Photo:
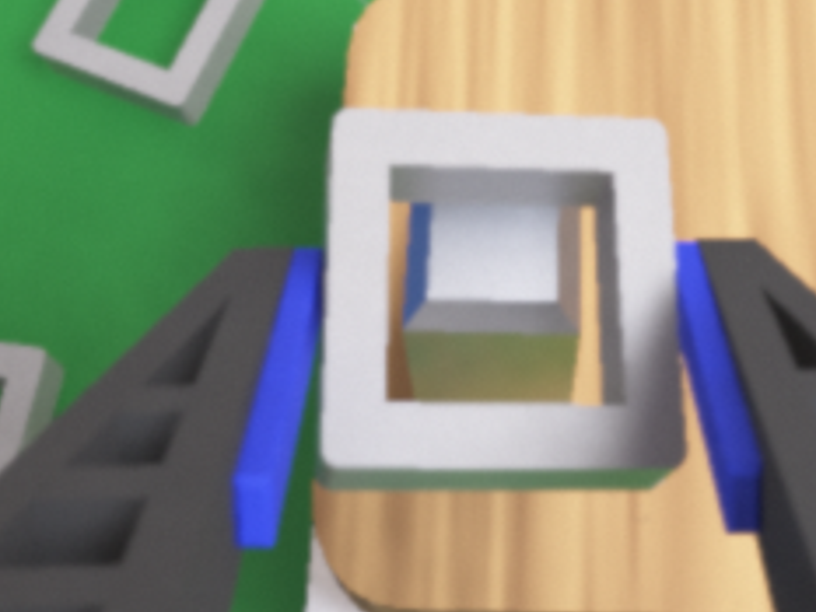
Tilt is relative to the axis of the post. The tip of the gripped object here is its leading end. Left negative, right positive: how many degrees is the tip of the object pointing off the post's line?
-9°

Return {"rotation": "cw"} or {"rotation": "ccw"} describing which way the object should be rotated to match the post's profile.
{"rotation": "cw"}

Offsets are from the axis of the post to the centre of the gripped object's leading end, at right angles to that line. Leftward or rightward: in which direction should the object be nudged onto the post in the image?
Rightward

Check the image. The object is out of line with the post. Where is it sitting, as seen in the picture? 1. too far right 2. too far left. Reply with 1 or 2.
2

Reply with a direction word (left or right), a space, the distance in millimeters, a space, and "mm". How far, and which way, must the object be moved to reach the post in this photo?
right 0.6 mm

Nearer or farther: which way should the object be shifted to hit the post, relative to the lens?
Farther

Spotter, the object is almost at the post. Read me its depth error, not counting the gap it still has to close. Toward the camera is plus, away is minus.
+6.7 mm

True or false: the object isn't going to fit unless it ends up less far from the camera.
False
